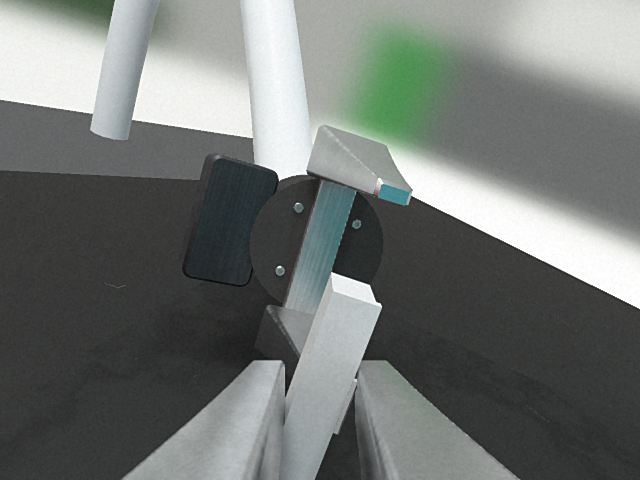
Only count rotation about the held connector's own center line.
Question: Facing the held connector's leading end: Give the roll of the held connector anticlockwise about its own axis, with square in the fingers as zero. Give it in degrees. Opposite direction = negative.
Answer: 19

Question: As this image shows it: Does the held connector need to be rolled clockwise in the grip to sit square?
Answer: No
